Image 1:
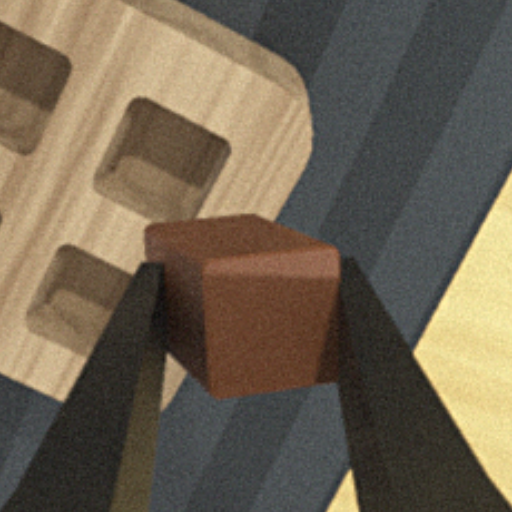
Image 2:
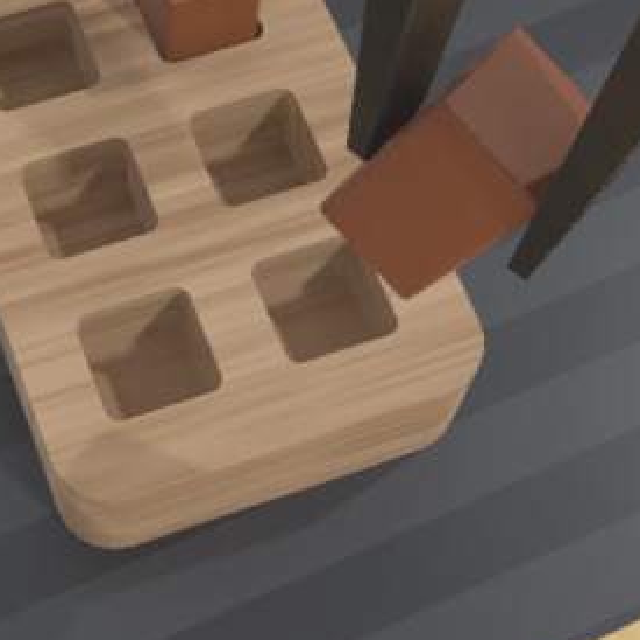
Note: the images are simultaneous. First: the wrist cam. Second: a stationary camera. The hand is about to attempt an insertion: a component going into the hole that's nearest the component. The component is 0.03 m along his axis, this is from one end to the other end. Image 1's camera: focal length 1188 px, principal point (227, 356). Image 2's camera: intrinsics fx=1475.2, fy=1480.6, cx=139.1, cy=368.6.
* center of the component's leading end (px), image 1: (205, 277)
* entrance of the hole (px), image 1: (160, 166)
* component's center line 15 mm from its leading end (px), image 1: (237, 298)
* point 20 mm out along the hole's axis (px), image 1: (150, 204)
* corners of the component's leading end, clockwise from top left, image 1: (142, 223), (259, 211), (264, 328), (150, 342)
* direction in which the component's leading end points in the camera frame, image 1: [-0.29, -0.24, 0.93]
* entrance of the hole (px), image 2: (324, 297)
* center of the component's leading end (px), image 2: (395, 219)
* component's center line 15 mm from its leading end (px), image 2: (459, 170)
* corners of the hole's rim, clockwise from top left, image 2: (246, 264), (356, 229), (403, 330), (290, 367)
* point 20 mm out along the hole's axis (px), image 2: (340, 234)
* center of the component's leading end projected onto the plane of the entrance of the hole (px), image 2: (354, 349)
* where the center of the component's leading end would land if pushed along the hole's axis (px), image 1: (215, 188)
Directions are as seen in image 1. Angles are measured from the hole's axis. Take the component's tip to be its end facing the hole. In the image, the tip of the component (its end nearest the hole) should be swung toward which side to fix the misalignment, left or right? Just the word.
right
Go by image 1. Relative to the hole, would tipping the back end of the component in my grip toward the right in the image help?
No
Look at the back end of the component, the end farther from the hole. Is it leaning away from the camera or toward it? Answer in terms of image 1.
Toward it
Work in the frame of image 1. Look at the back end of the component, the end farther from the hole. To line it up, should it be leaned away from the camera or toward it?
Away
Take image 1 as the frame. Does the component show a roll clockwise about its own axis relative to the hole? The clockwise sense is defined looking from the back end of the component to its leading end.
no
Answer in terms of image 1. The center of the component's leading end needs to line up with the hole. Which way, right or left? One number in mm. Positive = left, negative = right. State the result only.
+9.8
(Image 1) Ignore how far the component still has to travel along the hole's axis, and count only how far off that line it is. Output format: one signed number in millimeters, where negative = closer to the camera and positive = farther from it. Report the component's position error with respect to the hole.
1.8
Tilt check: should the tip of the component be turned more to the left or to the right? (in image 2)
right
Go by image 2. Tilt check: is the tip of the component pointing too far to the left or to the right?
left
